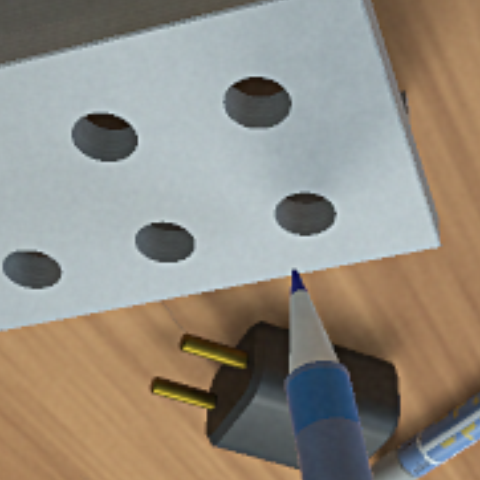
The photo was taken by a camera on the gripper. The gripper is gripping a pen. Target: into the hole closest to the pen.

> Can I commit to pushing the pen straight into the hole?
Not yet. Tilt the pen's tail end 9.8° left, pivoting on its leading end. Move the pen 1.6 mm right and 4.6 mm towards the camera. Then push it straight in.
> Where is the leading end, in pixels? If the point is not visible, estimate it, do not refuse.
[294, 270]
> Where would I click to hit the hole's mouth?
[305, 214]
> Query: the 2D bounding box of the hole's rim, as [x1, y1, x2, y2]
[274, 192, 336, 235]
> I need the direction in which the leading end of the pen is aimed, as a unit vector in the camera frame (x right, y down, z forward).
[-0.17, -0.73, 0.67]
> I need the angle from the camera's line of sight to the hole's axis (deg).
45.7
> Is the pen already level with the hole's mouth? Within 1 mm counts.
No
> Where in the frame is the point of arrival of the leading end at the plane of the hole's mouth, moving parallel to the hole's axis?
[295, 232]
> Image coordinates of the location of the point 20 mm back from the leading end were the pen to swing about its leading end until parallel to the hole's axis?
[292, 365]
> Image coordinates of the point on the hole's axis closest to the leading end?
[304, 252]
